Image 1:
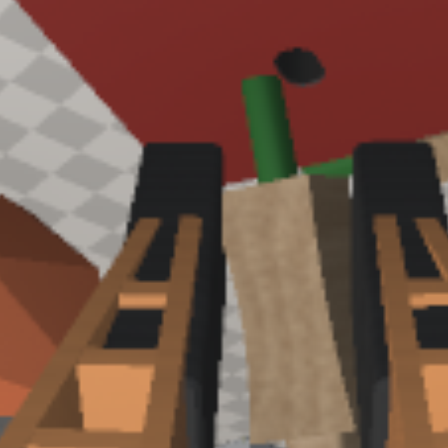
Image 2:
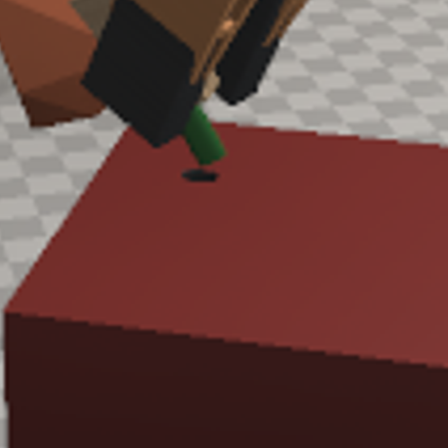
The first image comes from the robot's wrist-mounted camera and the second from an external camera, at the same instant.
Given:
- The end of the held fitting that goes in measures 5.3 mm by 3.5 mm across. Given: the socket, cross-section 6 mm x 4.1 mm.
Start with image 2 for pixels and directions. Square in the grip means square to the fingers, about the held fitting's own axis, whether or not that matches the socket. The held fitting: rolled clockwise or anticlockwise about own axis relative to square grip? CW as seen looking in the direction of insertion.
Anticlockwise
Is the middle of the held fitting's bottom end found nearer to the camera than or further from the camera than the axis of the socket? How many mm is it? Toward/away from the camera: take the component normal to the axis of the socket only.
3.2 mm further
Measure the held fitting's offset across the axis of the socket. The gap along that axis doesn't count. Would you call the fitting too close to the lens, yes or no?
No
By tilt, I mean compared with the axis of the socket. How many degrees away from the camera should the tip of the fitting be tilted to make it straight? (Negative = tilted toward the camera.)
9°
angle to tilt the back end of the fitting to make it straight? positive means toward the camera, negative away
+9°
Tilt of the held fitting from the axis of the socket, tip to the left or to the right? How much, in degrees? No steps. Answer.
28 deg right
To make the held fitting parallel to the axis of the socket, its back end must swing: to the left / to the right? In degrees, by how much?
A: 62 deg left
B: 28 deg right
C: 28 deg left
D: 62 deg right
B
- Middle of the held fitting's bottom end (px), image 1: (260, 79)
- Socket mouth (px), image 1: (299, 67)
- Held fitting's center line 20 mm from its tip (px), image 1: (296, 273)
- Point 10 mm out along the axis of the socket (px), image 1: (300, 148)
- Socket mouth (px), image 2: (199, 175)
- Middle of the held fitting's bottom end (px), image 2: (213, 159)
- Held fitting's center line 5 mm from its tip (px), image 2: (199, 134)
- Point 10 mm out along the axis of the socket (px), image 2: (199, 121)
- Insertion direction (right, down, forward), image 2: [0.00, 0.93, 0.36]
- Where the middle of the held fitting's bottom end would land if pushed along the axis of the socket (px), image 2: (213, 167)
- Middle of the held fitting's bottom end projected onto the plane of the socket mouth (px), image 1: (261, 68)
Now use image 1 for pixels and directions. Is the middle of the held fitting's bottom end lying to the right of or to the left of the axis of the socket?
Left
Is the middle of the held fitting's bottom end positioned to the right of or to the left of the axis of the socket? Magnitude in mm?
3.9 mm left
